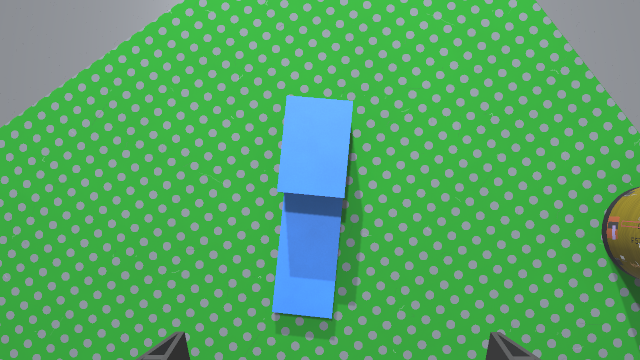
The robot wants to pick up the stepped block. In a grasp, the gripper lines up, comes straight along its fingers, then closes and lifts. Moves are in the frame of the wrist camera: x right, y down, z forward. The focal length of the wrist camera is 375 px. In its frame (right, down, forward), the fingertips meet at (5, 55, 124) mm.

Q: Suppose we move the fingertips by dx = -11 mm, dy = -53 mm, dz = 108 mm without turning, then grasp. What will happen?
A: It's held firmly, and lifts cleanly.

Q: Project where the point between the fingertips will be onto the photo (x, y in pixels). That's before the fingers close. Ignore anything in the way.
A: (310, 183)

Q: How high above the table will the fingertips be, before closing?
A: 39 mm
